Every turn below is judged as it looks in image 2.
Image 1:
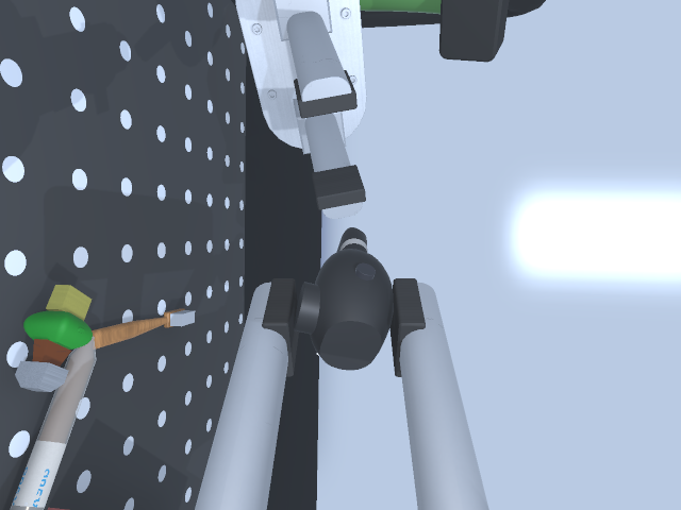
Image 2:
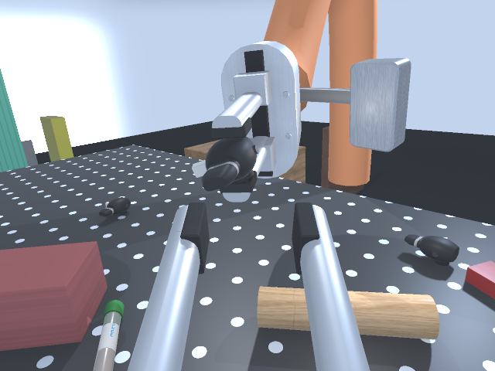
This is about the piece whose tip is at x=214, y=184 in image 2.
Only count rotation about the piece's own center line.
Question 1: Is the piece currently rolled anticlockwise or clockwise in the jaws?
anticlockwise
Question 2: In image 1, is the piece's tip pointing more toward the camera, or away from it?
away
